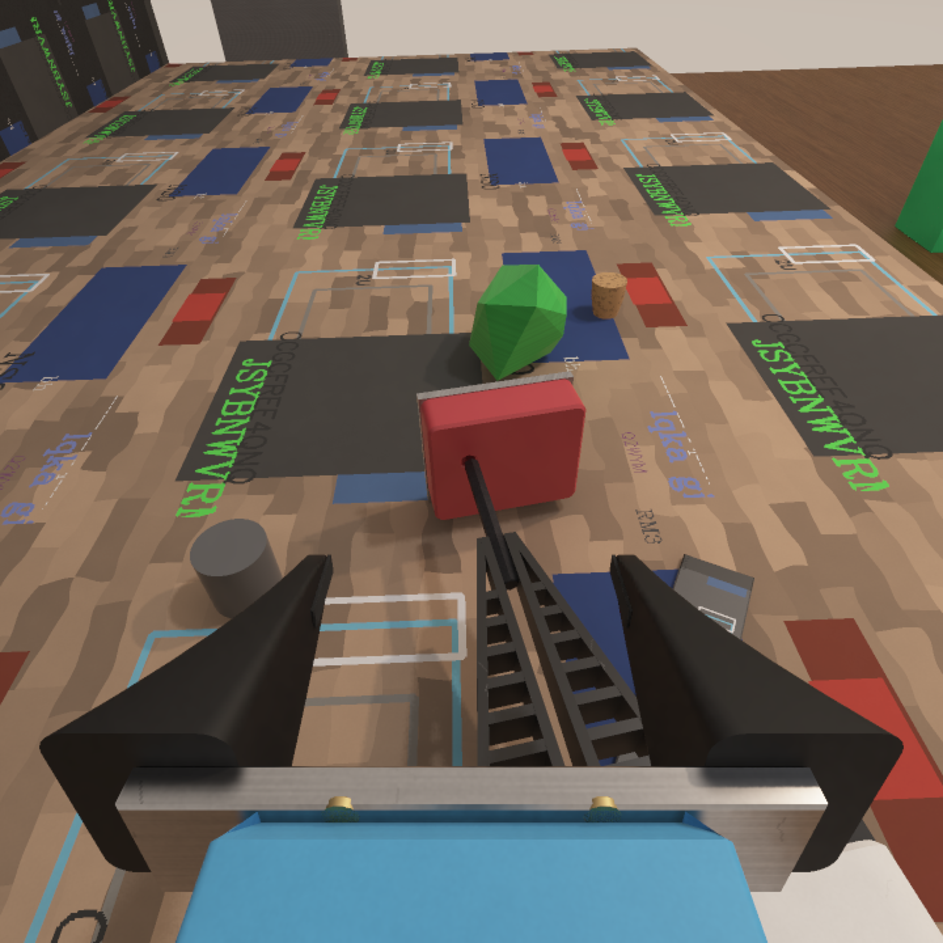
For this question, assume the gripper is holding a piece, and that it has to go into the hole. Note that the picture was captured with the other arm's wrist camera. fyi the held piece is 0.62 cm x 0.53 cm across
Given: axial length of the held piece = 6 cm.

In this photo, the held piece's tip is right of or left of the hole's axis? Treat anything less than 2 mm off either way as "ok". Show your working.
Tip at (471, 463), hole at (469, 462)
Gap along the axis ≈ 3.7 mm
Pushed straight in, it lands at (469, 457)
Its miss has a component of 1.4 px right
Scale that way ≈ 2.49 px/mm
Offset = 1.4 / 2.49 = 0.6 mm
So: ok
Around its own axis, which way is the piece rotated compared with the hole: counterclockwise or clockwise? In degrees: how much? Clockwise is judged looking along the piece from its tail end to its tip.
Unclear from this view: somewhere between 5° clockwise and 23° counterclockwise. I'd look again from closer, or from another side.
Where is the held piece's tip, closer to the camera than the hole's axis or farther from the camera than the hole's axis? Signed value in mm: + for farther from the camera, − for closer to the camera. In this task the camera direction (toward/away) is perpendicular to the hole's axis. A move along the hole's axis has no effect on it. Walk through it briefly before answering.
Tip at (471, 463), hole at (469, 462)
Gap along the axis ≈ 3.7 mm
Pushed straight in, it lands at (469, 457)
Its miss has a component of 4.3 px closer to the camera
Scale that way ≈ 1.82 px/mm
Offset = 4.3 / 1.82 = 2.4 mm
So: -2.4
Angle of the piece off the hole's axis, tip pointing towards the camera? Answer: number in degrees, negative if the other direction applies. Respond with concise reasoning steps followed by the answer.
Tip at (471, 463)
50 mm back along its center line: (502, 560)
If it were straight, that would be at (502, 560)
The difference has a component of 0.0 px closer to the camera
At about 1.81 px/mm, that's 0.0 / 1.81 = 0.0 mm
Its tail end leans asin(0.0 / 50) = 0° that way
So: 0
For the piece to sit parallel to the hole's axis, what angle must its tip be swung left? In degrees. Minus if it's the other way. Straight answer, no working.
0
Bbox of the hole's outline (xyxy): [461, 456, 476, 467]
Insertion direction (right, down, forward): [-0.21, -0.66, 0.72]
